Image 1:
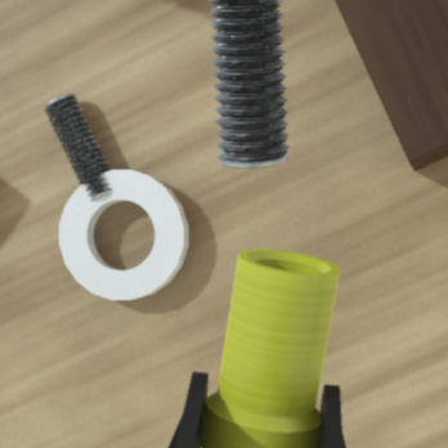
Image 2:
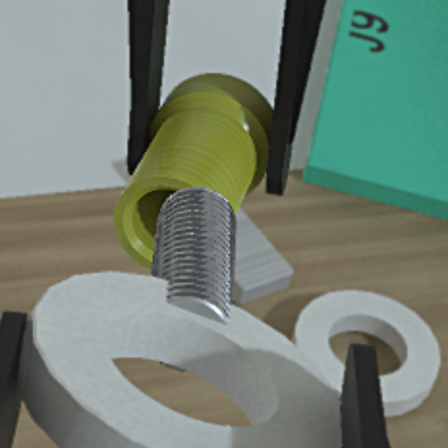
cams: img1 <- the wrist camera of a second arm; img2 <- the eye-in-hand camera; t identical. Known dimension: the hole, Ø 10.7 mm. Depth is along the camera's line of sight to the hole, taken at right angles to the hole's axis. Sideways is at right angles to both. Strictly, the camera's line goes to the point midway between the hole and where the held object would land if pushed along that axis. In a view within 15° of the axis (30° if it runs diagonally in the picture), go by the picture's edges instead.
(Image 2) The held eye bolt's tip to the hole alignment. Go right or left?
Left
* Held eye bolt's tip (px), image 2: (197, 220)
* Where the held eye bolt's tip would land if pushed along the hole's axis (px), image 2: (225, 164)
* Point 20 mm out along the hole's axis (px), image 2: (127, 302)
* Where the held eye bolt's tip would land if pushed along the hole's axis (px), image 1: (237, 270)
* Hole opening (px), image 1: (289, 261)
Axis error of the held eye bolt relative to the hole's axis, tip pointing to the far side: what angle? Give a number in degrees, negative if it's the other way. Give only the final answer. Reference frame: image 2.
+9
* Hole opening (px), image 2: (167, 226)
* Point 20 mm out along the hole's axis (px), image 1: (311, 128)
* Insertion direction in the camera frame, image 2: [0.28, -0.52, 0.80]
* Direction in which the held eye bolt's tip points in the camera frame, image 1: [0.05, 0.93, 0.36]
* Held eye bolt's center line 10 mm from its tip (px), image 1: (250, 87)
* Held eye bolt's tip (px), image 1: (253, 161)
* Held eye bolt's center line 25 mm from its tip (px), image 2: (188, 315)
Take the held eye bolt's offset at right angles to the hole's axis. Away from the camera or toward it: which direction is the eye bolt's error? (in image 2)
Toward the camera.
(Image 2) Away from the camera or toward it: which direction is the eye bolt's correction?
Away from the camera.
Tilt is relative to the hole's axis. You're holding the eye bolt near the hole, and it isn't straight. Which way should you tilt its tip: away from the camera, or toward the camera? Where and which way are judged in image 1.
toward
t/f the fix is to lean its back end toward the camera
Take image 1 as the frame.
false
